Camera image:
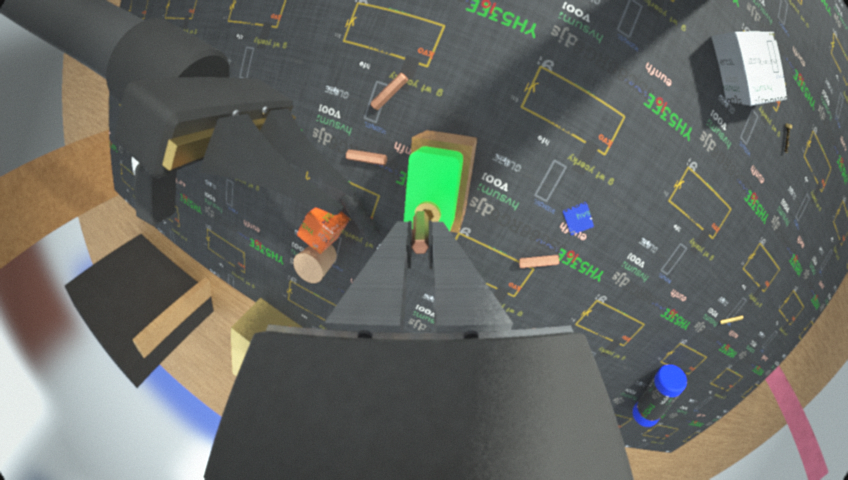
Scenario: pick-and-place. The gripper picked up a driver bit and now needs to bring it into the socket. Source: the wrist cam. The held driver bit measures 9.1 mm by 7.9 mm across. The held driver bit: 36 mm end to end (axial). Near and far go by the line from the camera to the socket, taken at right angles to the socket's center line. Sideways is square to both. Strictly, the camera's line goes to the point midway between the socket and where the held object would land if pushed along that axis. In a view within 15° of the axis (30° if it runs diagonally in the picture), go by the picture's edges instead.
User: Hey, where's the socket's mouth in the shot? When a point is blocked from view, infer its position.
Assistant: (427, 215)

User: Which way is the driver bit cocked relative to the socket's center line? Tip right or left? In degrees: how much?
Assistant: 13° left

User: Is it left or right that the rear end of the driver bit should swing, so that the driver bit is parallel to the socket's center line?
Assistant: Left

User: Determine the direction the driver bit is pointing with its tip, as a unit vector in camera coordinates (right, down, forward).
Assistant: [0.00, -0.49, 0.87]

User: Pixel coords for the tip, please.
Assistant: (420, 216)

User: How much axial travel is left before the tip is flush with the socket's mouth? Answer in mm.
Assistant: 10 mm

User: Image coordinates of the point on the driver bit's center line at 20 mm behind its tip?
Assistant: (420, 232)

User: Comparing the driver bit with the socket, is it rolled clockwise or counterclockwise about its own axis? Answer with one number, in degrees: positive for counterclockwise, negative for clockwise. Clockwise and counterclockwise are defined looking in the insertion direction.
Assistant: 6

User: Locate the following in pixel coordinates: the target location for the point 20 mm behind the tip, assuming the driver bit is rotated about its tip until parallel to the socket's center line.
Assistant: (411, 230)

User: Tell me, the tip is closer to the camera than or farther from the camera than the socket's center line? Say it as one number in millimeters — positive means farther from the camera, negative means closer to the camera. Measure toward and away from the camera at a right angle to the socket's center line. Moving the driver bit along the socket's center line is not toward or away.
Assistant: -2

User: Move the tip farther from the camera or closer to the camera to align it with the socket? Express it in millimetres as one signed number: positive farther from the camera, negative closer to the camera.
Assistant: 2

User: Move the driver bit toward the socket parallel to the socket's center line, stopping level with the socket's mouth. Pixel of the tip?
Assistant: (424, 210)
